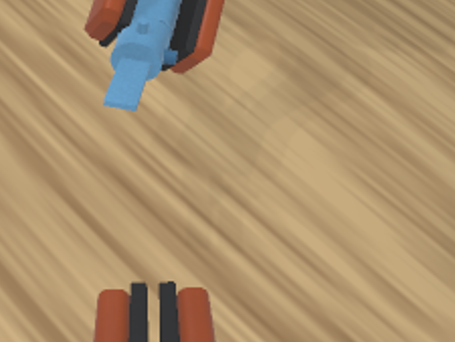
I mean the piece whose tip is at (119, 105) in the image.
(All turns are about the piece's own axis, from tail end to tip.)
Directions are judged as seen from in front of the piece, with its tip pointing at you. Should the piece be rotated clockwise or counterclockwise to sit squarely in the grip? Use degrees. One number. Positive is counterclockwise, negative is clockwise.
-22
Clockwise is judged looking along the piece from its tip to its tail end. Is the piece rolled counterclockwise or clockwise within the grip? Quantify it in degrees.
counterclockwise, 22 degrees
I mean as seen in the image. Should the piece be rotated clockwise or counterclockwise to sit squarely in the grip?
clockwise
